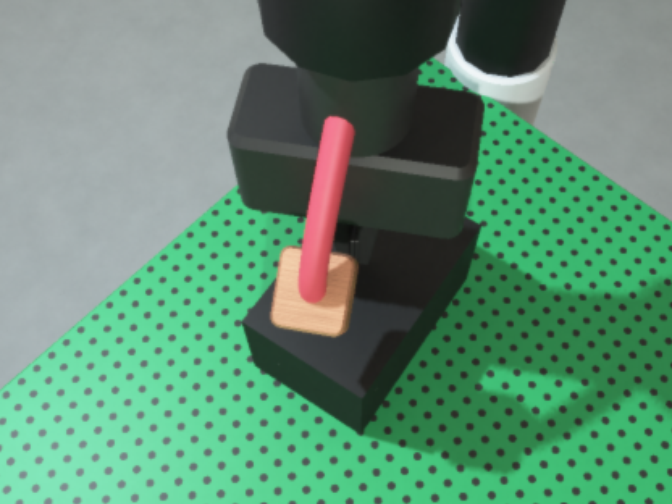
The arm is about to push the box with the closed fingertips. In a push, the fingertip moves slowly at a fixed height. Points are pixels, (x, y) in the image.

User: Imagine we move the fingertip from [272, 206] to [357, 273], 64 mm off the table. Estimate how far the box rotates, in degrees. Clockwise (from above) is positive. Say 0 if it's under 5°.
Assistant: 0
